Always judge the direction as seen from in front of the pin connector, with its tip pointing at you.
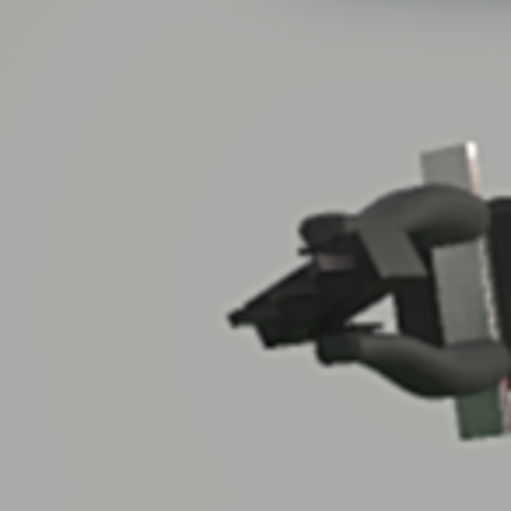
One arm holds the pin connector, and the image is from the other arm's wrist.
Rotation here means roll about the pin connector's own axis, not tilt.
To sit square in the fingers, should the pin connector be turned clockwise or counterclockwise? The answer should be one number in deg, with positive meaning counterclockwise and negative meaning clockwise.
-20
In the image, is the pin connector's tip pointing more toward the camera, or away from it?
toward
